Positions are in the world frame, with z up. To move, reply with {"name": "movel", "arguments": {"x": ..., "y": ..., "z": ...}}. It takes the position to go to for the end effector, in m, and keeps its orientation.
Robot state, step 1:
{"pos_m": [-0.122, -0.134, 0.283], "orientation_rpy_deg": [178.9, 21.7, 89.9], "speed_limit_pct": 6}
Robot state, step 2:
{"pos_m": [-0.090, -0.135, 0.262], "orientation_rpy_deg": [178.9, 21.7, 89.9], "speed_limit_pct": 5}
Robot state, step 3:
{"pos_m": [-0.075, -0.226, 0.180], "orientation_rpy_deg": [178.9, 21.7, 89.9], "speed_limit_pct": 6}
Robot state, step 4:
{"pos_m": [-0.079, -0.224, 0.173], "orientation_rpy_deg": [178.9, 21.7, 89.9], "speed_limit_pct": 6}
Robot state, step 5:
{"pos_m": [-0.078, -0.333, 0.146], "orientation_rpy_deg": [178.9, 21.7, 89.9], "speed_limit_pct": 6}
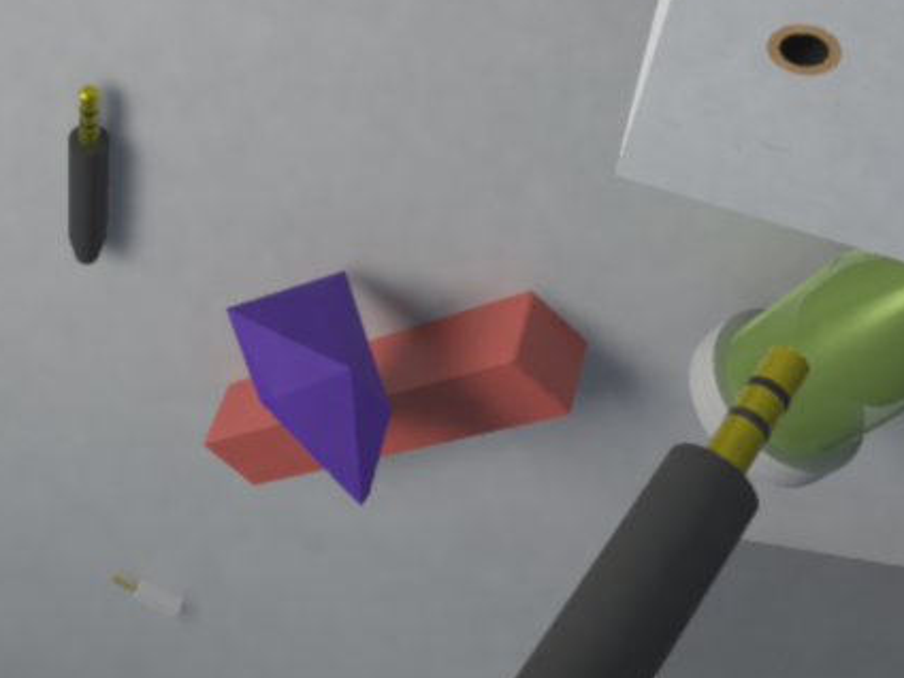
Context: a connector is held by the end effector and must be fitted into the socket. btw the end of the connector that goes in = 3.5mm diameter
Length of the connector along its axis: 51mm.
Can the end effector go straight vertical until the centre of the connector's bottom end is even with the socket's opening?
{"name": "movel", "arguments": {"x": -0.078, "y": -0.333, "z": 0.127}}

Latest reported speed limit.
6%
